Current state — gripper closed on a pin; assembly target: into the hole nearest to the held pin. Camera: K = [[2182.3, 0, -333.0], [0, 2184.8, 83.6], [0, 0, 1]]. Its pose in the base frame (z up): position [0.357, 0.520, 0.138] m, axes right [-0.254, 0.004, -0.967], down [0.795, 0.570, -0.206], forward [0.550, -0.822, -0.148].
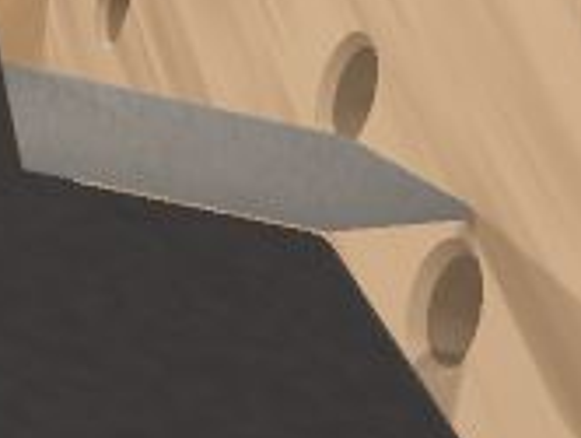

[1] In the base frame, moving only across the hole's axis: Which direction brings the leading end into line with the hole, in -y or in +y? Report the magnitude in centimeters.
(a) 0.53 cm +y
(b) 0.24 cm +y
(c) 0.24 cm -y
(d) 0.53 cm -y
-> b

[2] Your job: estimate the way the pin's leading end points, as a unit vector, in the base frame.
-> [0.02, -0.03, -1.00]

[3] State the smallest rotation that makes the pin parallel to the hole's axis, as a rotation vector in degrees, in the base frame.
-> [1, 1, 0]

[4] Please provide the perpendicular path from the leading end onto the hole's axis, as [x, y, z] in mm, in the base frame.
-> [4.9, 2.4, 0.0]

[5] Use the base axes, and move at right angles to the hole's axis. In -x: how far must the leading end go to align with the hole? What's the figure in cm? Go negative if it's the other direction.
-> -0.49
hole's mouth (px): (443, 308)
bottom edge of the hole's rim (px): (431, 364)
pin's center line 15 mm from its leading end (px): (216, 158)
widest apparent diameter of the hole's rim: 114 px
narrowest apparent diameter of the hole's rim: 58 px
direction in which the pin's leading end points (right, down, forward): [0.96, 0.20, 0.18]

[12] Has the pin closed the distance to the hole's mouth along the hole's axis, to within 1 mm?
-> yes
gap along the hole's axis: 0.02 cm
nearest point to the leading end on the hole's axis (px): (440, 307)
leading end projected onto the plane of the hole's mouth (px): (470, 213)
